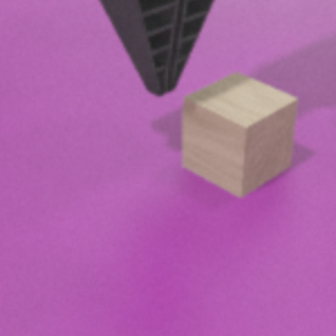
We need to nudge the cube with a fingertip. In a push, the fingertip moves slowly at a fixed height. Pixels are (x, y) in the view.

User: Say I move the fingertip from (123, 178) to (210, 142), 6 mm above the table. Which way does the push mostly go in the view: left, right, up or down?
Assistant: right

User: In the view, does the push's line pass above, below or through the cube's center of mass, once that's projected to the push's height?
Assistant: Above it

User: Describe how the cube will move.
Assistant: It slides, and turns clockwise by about 50° (seen from above).
